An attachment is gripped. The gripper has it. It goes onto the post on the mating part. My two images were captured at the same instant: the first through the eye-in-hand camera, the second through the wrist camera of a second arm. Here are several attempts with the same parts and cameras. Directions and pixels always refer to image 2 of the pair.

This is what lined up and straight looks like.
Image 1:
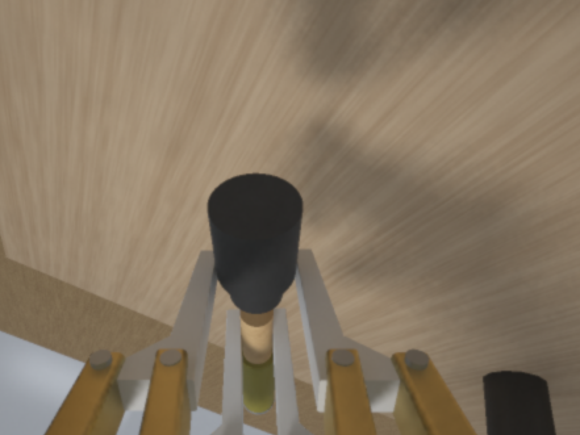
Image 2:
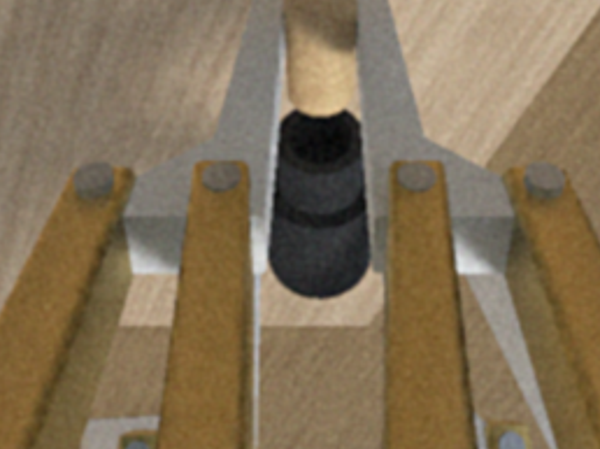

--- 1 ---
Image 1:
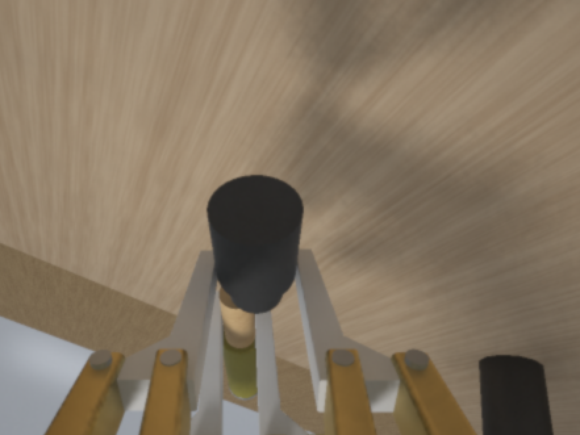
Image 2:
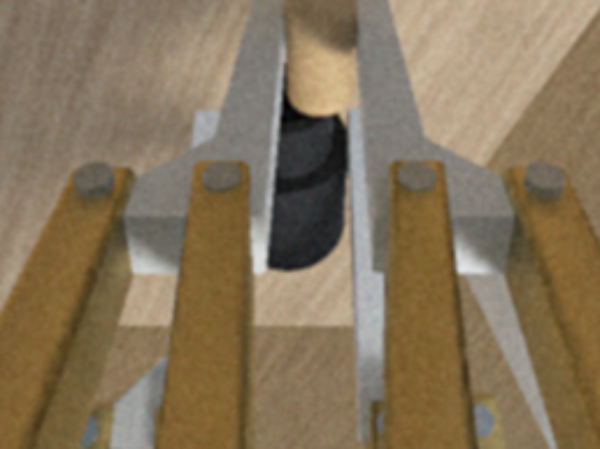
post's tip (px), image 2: (320, 89)

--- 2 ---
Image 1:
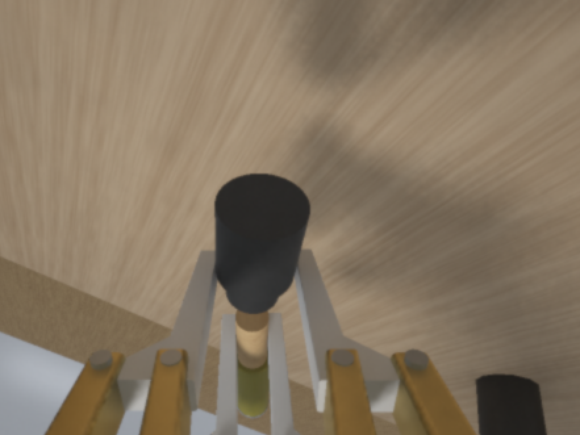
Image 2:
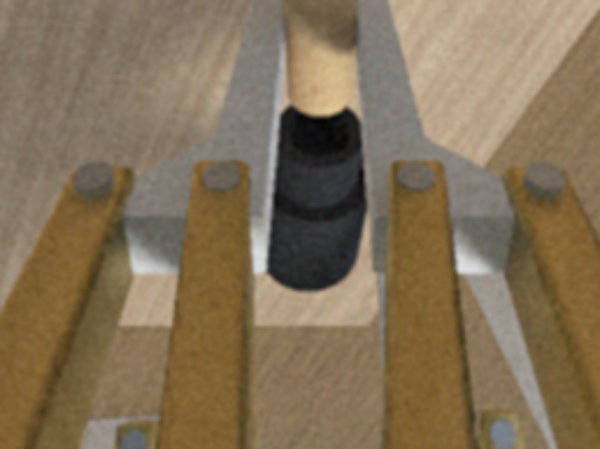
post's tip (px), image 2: (320, 89)

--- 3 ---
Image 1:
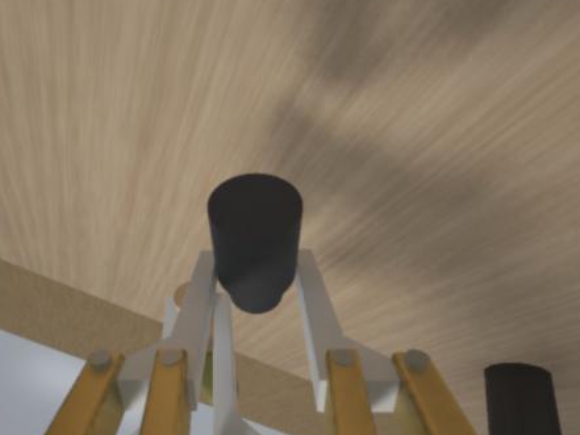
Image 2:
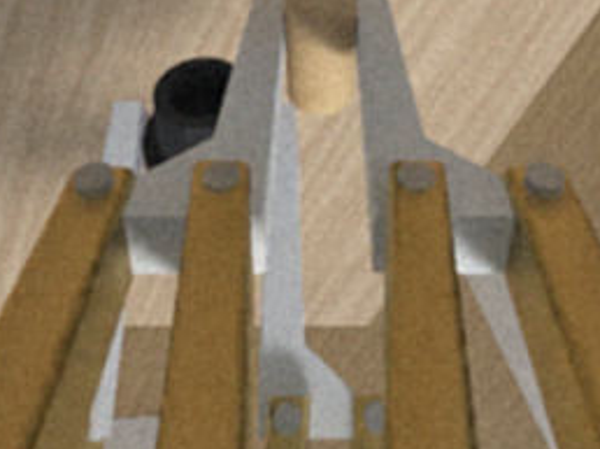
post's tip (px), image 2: (320, 89)

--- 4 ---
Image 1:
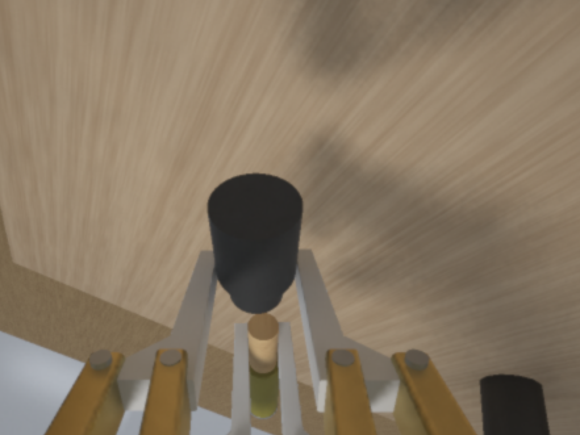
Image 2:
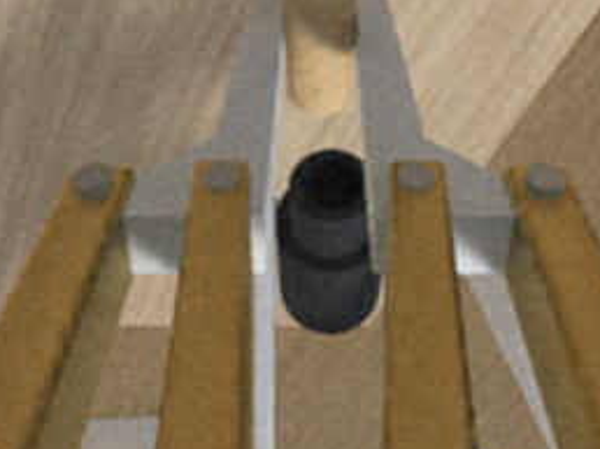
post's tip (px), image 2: (320, 89)
